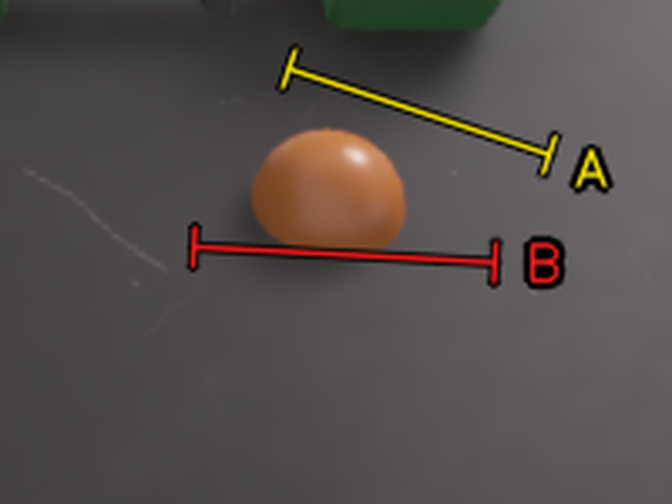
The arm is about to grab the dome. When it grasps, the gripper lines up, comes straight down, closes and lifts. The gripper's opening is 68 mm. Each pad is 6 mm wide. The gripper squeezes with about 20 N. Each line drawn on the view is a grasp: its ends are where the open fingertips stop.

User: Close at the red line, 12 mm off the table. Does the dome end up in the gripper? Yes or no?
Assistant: No
